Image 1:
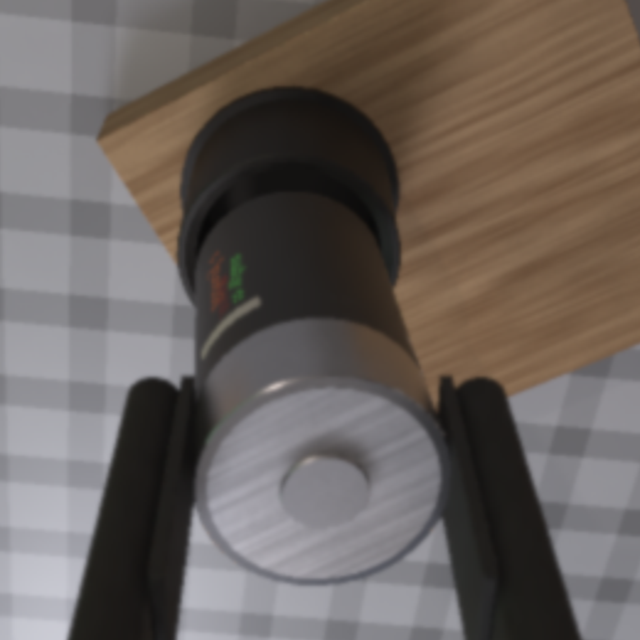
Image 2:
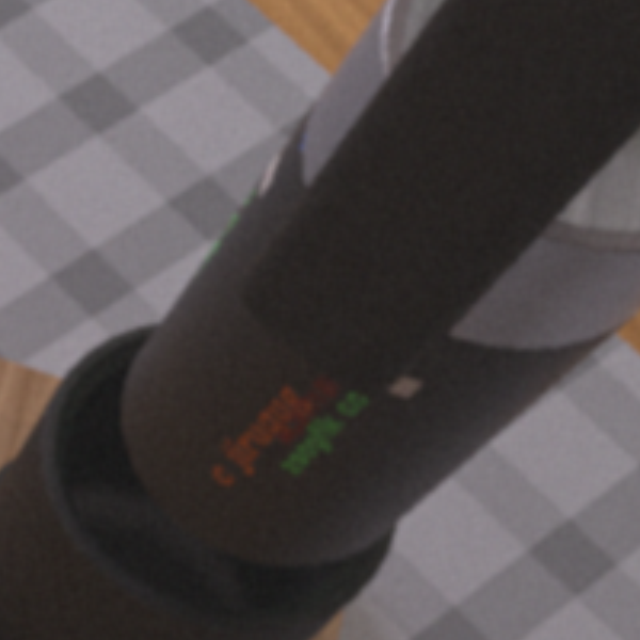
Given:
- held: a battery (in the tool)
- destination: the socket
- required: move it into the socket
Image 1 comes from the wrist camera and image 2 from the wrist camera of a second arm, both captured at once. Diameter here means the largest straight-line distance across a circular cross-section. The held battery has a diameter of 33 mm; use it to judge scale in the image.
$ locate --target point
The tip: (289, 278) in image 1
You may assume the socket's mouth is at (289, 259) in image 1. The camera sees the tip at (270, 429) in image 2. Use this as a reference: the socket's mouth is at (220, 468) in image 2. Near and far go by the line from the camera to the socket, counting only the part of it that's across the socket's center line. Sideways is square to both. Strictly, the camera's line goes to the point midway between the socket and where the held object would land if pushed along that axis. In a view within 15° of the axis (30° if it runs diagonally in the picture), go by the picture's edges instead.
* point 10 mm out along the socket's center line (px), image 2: (258, 421)
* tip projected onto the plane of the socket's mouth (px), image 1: (289, 251)
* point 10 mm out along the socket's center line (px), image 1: (288, 285)
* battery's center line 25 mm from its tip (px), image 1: (301, 348)
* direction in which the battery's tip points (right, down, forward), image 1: [-0.08, -0.47, 0.88]
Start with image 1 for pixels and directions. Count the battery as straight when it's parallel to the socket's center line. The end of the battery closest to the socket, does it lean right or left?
It leans left.
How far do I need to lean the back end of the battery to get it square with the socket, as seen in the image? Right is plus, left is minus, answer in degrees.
-4°
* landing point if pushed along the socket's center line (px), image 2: (230, 478)
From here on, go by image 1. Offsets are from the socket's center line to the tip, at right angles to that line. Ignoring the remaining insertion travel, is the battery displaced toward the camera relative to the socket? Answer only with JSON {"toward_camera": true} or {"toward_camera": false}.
{"toward_camera": true}
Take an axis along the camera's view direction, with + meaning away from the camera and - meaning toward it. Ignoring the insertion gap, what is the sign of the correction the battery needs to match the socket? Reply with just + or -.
+
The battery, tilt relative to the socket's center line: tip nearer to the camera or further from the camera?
further
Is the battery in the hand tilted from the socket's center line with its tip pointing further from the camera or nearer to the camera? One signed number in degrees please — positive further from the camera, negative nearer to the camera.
2
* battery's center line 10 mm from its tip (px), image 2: (310, 385)
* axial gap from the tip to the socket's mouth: 10.4 mm
